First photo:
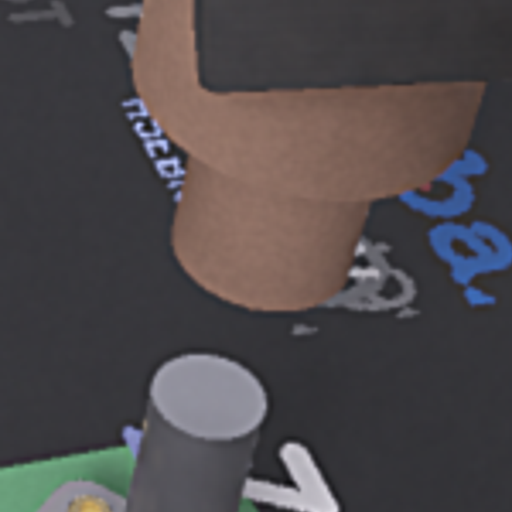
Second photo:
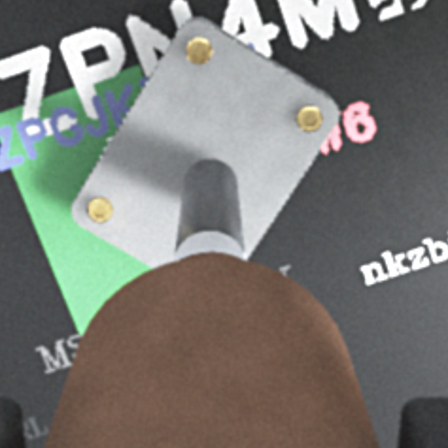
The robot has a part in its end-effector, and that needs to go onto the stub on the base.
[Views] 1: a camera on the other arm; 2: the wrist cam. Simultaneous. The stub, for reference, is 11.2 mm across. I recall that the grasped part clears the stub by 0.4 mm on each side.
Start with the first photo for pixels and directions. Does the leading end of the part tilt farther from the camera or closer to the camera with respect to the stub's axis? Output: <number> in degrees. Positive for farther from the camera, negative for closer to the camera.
0
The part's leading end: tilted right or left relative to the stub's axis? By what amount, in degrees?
0°
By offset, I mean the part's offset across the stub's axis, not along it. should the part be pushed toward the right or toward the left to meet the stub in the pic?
toward the left
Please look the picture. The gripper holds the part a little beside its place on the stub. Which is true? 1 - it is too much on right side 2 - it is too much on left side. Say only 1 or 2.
1
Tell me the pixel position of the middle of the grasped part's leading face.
x=261, y=249
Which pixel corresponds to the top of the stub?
x=209, y=396
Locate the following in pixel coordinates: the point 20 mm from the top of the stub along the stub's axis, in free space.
x=246, y=244
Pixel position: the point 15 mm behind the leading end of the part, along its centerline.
x=293, y=124
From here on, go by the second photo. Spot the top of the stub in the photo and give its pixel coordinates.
x=209, y=265
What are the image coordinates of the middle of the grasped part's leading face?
x=211, y=312
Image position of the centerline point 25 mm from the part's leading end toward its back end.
x=211, y=417
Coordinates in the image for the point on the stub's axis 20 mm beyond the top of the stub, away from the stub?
x=209, y=322
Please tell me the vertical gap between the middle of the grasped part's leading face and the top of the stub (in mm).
20 mm
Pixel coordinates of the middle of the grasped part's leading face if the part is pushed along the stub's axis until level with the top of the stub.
x=211, y=256
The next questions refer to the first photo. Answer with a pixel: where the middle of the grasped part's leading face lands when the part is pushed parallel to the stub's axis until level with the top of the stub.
x=223, y=399
